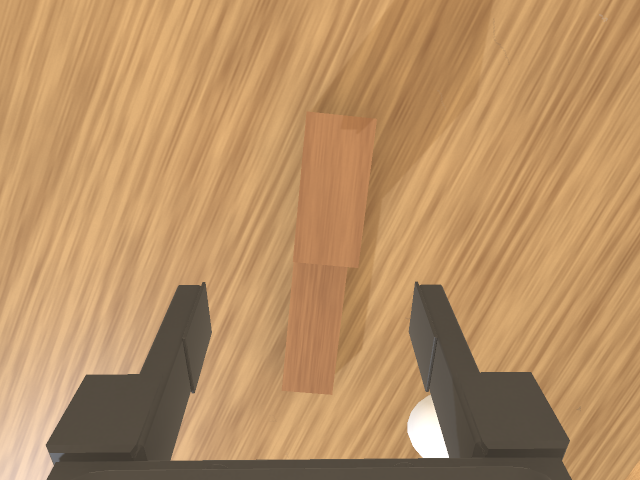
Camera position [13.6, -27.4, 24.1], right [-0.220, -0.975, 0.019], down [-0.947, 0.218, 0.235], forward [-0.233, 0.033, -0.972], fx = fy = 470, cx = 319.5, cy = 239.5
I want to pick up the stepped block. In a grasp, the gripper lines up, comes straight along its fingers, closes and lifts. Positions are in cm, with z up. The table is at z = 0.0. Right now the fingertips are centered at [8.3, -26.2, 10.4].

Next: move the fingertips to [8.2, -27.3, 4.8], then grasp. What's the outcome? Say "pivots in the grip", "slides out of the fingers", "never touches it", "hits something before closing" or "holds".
holds

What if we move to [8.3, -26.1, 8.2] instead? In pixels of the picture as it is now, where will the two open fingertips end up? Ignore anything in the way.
[219, 285] and [396, 285]

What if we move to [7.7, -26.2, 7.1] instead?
[232, 289] and [397, 288]
